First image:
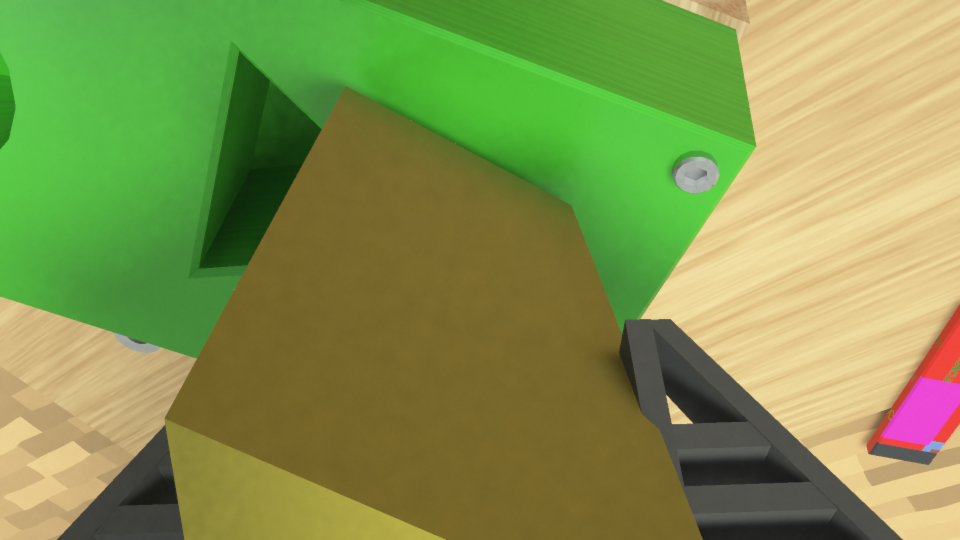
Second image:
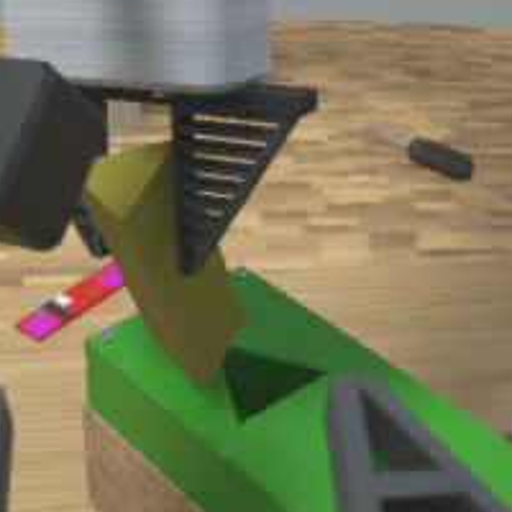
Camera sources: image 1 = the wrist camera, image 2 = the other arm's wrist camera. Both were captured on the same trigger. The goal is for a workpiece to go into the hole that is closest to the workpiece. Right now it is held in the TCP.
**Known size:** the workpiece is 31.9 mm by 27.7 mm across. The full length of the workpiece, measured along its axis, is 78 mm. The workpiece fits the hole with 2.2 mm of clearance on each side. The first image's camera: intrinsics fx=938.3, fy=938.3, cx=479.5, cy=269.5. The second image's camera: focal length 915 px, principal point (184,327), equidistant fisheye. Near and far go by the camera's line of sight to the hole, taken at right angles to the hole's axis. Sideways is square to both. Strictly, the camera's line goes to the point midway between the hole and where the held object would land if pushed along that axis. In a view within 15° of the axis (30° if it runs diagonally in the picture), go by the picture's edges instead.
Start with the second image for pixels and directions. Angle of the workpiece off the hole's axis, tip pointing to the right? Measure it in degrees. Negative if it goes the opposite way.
16.1
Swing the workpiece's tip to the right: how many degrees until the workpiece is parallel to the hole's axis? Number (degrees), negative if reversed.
-16.1
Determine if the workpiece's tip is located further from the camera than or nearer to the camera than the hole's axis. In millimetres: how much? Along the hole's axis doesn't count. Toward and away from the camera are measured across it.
Further, 3.9 mm
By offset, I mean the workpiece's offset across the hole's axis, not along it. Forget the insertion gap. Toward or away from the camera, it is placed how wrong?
Too far away from the camera
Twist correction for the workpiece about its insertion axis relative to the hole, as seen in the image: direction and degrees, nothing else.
clockwise 21.1°
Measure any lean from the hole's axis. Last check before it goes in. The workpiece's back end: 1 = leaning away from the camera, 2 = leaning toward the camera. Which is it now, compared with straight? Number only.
2
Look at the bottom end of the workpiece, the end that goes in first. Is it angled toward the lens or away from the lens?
away
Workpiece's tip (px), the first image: (427,209)
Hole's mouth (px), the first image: (294,202)
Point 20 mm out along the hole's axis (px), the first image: (250,301)
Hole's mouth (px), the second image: (260,376)
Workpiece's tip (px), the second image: (199,350)
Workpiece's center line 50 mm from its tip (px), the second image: (153,245)
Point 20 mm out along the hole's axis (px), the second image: (265,327)
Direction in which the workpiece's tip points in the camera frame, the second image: [0.27, 0.61, 0.75]
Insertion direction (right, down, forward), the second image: [-0.02, 0.79, 0.61]
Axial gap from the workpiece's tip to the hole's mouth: 6.1 mm
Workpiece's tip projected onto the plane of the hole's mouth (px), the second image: (199,364)
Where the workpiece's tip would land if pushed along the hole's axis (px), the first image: (434,181)
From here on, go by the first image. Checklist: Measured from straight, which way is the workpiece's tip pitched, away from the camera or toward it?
The tip is pitched 21.5° away from the camera.
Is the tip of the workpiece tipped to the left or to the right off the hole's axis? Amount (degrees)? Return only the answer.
Left, 1.1°
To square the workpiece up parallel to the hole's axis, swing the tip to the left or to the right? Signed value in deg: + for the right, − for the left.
1.1
